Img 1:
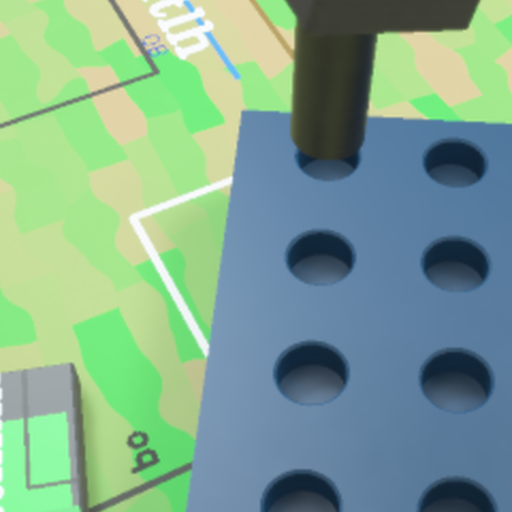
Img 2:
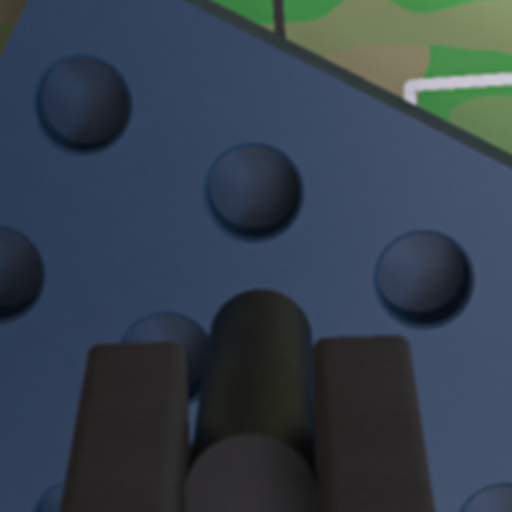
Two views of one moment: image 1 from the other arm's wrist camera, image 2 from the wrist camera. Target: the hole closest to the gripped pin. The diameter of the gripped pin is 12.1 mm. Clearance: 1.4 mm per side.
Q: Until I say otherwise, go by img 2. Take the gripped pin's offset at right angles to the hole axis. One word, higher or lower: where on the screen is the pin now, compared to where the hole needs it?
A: lower
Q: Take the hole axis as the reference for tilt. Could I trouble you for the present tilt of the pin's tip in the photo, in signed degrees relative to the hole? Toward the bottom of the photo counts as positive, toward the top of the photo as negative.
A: -3.8°
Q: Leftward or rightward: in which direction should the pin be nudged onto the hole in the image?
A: Leftward
